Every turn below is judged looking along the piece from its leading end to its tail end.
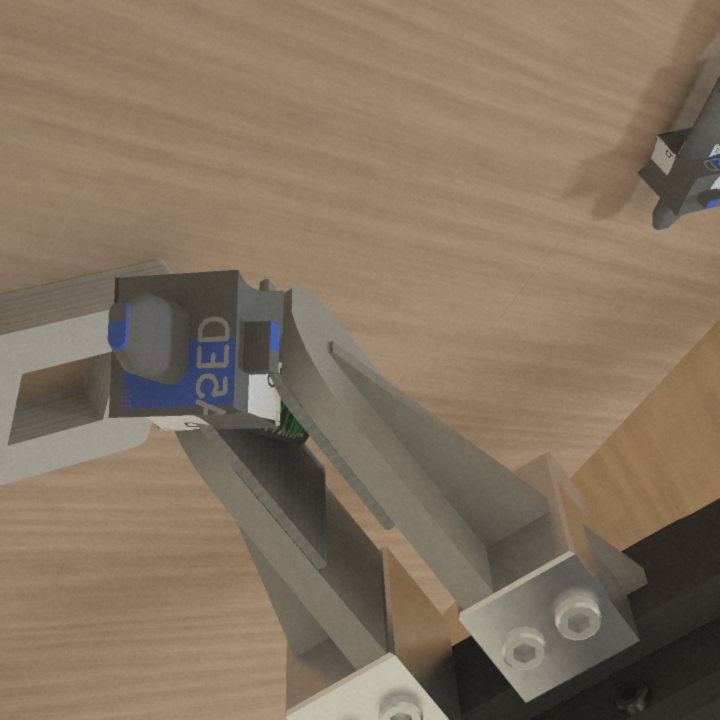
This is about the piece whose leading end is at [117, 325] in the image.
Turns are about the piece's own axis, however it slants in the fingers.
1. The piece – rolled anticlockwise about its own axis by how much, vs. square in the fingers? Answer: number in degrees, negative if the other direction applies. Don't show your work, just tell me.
-29
